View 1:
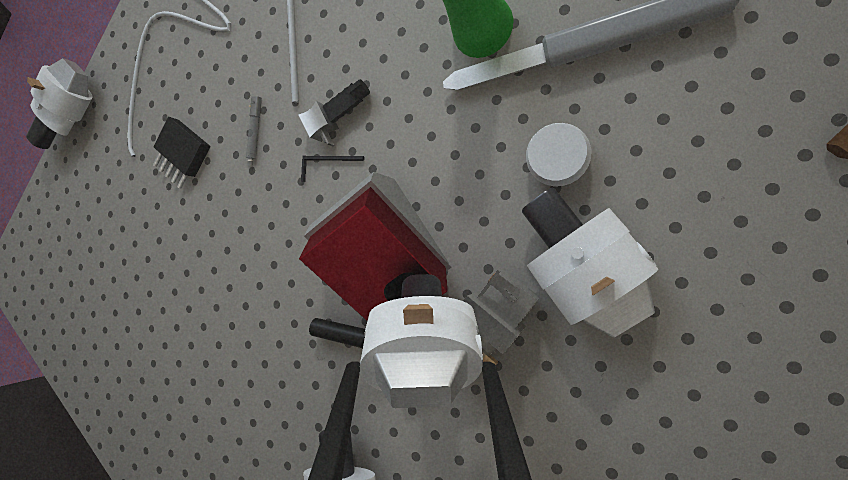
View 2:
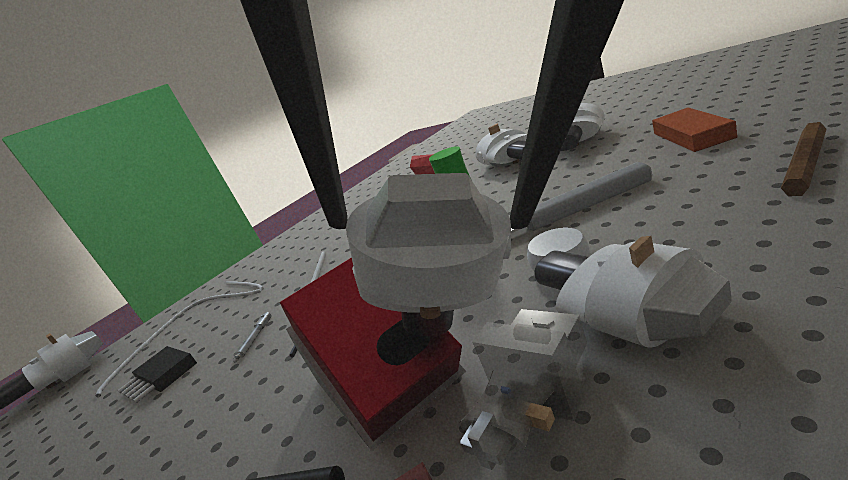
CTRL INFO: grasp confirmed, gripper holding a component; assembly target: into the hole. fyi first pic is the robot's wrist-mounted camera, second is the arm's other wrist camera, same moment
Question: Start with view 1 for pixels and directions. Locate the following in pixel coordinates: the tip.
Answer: (421, 285)
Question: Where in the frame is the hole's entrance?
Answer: (403, 289)
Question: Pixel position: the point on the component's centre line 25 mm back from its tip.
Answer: (421, 313)
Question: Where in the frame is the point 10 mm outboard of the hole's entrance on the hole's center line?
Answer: (403, 299)
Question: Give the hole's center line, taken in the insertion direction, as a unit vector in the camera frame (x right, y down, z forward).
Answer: [0.00, -0.45, 0.89]
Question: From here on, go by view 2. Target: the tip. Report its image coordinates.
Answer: (427, 321)
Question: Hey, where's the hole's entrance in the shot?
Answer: (403, 340)
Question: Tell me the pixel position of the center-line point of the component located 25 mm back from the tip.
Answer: (427, 288)
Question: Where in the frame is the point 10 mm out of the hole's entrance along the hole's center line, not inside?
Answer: (402, 329)
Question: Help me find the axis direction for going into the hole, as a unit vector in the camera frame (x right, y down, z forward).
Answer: [0.00, 0.62, 0.79]
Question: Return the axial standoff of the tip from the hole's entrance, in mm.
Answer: 5.4
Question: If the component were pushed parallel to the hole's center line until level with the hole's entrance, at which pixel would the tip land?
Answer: (427, 327)
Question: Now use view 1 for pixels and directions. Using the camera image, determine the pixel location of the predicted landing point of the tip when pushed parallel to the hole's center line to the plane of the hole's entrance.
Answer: (421, 279)
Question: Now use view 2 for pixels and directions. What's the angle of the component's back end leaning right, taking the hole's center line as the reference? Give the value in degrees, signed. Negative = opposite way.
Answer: 0
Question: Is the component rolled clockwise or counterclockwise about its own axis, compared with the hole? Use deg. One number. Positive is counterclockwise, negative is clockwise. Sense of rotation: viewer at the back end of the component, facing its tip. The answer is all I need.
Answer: -37
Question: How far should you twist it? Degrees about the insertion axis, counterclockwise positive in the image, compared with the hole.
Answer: +37
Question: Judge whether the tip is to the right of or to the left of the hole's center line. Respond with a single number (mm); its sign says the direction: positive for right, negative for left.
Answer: +9.8
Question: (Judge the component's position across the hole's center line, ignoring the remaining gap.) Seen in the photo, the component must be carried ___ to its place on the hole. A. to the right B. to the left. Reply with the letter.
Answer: B
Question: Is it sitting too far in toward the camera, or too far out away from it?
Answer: Too far out away from it
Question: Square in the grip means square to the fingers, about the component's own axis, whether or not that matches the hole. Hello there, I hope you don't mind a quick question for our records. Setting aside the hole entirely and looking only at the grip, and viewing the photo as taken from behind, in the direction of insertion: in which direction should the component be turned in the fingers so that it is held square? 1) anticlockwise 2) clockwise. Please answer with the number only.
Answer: 2
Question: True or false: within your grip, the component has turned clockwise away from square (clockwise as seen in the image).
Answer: False
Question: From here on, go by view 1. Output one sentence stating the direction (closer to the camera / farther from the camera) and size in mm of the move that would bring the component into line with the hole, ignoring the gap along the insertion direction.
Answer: Move it 6.4 mm farther from the camera.
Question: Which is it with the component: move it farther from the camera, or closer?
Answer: Move it farther from the camera, 6.4 mm.
